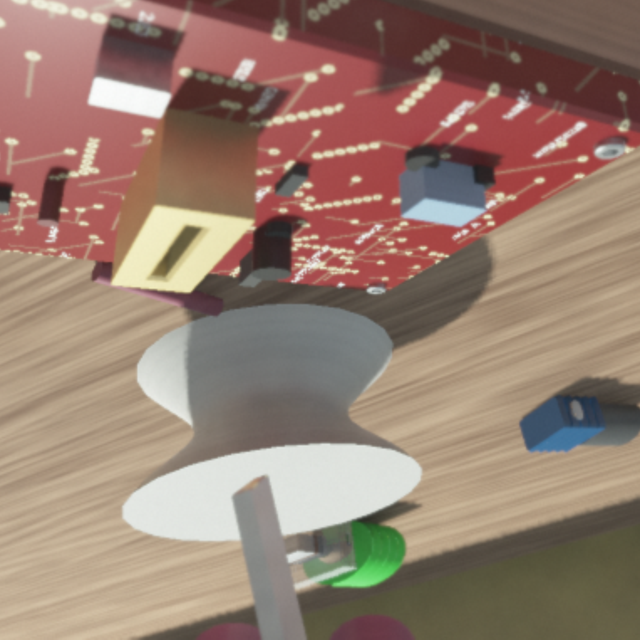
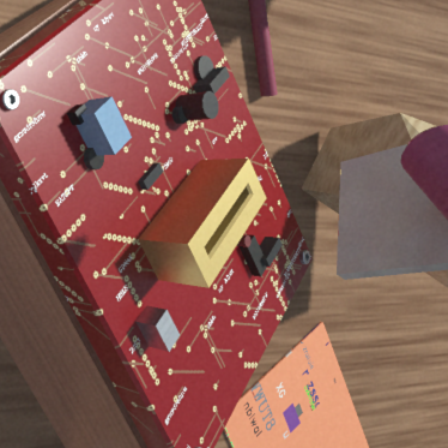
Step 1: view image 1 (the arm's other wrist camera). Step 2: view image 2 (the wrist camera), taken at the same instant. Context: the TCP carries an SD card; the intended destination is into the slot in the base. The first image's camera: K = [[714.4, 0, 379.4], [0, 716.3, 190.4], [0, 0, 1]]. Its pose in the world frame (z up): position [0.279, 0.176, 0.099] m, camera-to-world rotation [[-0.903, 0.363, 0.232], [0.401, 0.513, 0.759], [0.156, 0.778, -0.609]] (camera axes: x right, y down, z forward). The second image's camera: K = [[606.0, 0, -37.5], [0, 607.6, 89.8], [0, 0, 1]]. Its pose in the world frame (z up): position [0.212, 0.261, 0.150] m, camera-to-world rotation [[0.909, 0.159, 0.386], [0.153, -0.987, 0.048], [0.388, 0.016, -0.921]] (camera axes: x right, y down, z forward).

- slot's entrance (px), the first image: (175, 256)
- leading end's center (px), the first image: (252, 482)
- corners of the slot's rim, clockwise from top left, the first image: (187, 226), (205, 228), (165, 280), (149, 279)
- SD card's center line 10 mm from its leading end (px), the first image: (271, 570)
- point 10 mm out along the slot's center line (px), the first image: (169, 325)
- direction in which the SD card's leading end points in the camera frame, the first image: [-0.28, -0.92, 0.28]
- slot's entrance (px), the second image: (230, 219)
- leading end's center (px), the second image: (341, 218)
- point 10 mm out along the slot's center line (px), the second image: (270, 221)
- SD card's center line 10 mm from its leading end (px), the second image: (395, 208)
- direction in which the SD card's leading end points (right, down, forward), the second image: [-0.43, 0.35, 0.83]
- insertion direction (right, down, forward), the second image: [-0.58, 0.12, 0.80]
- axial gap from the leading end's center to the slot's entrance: 30.8 mm
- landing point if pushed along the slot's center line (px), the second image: (197, 211)
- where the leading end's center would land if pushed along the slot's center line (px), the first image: (260, 243)

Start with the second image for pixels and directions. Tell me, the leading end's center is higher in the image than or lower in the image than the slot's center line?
higher

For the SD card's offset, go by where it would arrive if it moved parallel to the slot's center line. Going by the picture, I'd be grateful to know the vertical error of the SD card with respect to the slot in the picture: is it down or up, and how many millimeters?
Up, 1.4 mm

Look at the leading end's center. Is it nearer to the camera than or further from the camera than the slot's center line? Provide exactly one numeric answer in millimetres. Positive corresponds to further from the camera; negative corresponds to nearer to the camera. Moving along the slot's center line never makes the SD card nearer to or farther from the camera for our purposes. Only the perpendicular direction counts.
-13.5

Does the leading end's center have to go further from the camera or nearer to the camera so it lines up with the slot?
further

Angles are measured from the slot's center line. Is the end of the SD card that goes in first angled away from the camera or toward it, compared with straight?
away

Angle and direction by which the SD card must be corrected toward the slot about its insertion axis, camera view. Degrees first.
24.4° clockwise

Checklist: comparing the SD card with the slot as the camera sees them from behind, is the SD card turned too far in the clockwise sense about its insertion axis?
No

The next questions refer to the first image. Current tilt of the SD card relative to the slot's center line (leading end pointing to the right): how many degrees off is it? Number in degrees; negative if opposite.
-15.6

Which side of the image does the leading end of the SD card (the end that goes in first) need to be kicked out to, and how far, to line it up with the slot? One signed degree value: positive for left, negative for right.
-15.6°
